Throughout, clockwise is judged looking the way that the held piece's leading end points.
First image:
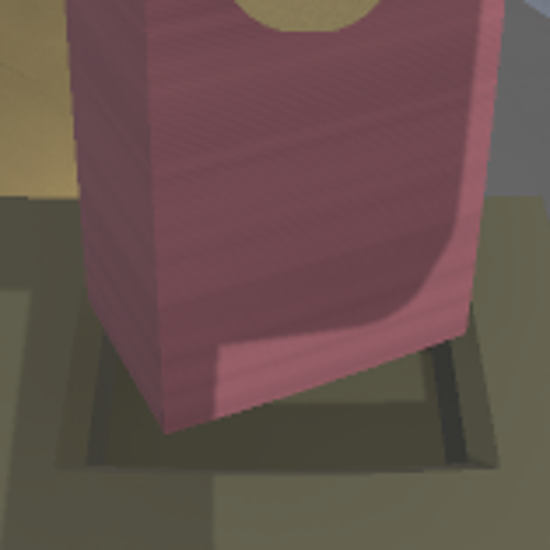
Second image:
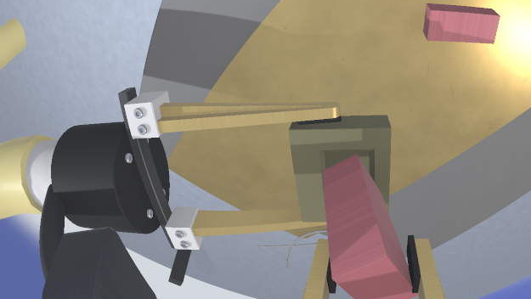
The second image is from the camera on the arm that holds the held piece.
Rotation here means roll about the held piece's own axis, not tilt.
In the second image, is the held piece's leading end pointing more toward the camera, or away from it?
Away
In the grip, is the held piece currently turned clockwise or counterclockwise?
Counterclockwise
